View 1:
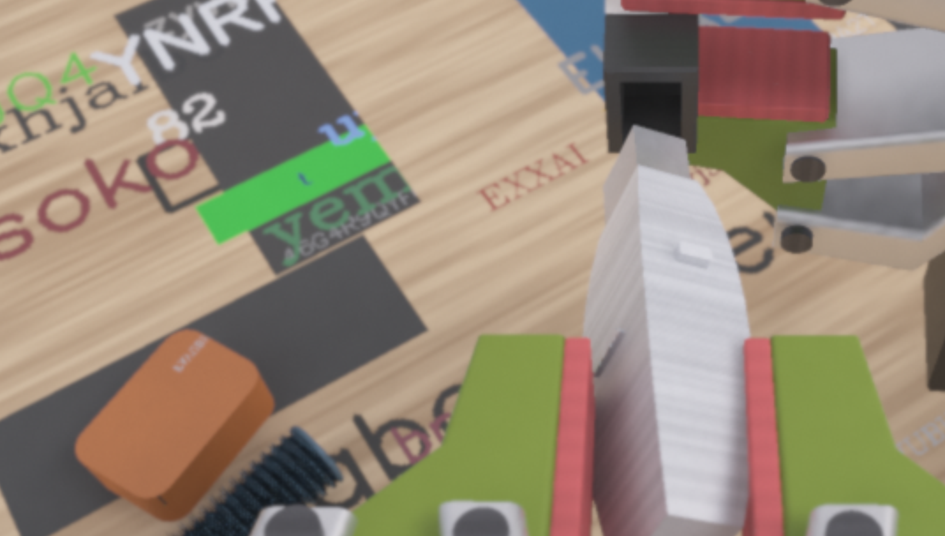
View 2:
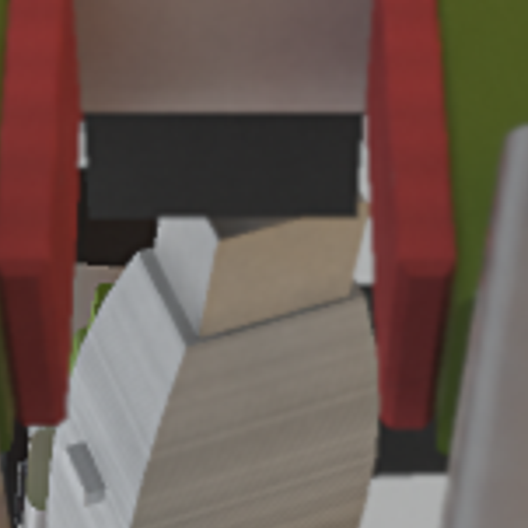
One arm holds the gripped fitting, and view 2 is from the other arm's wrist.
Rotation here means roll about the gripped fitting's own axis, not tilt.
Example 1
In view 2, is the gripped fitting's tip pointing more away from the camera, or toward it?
Toward
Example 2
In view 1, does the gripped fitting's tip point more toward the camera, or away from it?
Away
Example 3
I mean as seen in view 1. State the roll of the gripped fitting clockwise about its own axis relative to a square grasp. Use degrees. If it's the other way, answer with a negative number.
24
